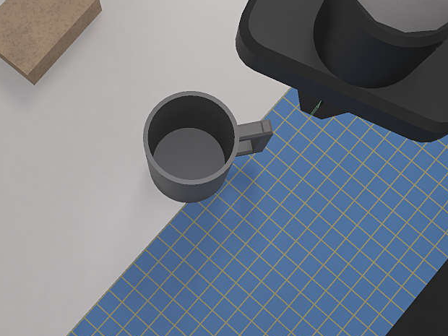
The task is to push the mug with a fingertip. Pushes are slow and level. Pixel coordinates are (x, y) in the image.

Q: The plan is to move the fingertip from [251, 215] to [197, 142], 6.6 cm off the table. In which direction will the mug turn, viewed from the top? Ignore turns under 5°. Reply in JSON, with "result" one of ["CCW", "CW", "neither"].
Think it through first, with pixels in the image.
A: In the image, it goes mostly up.
The center of mass is at [197, 151]. Projected to the push's height, it's at [198, 145].
The push's line passes through the center of mass.
Pushing up, through the center of mass, slides it with almost no turn.
Answer: {"result": "neither"}
